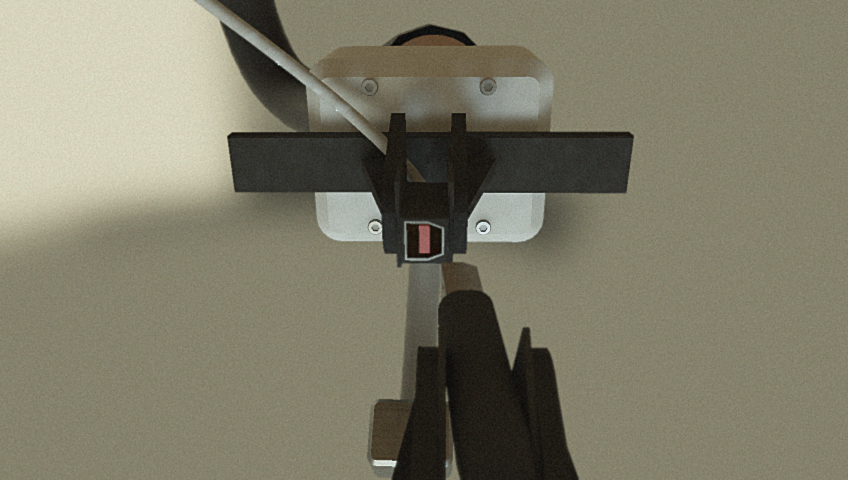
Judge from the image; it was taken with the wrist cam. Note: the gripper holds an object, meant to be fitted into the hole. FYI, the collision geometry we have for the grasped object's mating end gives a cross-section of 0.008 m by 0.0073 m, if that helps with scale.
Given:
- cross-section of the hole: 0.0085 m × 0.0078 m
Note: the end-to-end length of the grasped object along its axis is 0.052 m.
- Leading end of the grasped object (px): (458, 278)
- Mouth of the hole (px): (424, 241)
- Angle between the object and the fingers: 27°
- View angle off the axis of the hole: 24°
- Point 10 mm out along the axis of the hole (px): (422, 261)
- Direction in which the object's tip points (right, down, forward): [-0.06, -0.47, 0.88]
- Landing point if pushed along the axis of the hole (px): (457, 254)
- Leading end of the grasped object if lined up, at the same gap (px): (422, 264)
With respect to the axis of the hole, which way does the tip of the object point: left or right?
Left
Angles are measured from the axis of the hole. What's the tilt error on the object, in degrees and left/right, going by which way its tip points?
5° left
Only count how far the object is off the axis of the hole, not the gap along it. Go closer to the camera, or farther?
Closer.
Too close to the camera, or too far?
Too far.
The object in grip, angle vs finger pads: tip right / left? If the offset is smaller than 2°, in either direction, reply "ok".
Left
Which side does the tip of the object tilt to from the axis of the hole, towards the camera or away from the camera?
Towards
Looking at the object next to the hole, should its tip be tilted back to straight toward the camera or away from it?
Its tip should be tilted back away from the camera.
